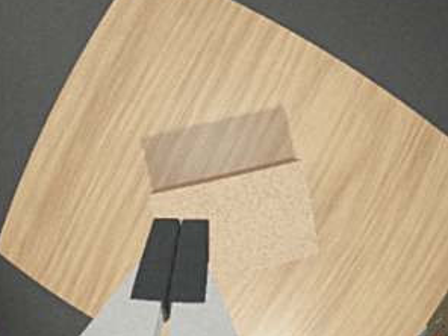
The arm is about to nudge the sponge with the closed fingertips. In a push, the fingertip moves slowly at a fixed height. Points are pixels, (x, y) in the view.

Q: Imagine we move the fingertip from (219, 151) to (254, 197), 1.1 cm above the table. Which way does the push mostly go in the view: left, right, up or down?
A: down

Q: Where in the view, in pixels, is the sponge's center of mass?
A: (235, 221)

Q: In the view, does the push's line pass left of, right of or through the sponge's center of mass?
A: Right of it

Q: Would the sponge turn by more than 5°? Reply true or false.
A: true
